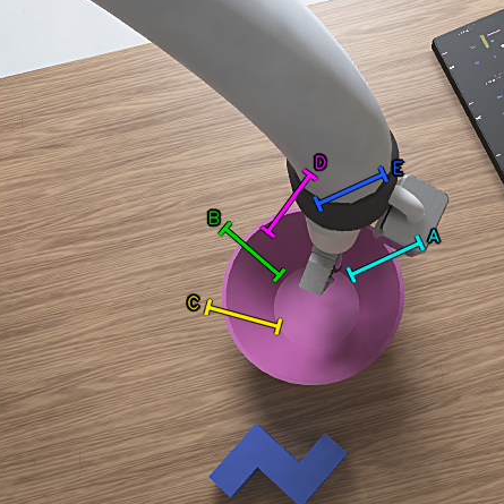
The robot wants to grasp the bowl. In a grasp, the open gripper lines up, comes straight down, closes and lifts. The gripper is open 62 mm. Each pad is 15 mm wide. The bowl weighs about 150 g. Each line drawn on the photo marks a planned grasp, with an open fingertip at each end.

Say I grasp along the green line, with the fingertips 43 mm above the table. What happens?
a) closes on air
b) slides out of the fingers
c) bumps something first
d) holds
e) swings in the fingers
e
